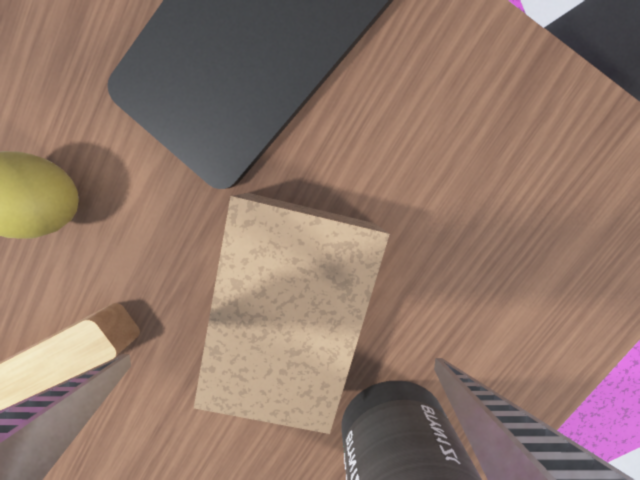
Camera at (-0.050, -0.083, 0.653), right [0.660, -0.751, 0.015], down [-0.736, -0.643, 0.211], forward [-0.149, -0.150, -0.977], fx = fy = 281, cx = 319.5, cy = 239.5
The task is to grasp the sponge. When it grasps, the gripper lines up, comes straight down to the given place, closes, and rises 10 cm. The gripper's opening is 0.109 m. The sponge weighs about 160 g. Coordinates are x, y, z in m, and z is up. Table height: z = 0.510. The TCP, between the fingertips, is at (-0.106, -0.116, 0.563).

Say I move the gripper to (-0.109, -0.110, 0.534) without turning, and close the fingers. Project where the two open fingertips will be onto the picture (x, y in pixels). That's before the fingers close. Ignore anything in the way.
(156, 315) and (393, 319)

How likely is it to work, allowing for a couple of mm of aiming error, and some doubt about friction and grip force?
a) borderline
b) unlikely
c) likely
c

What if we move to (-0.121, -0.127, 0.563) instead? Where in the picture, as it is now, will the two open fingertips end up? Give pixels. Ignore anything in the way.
(133, 404) and (426, 406)

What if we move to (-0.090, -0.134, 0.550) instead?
(210, 338) and (478, 341)
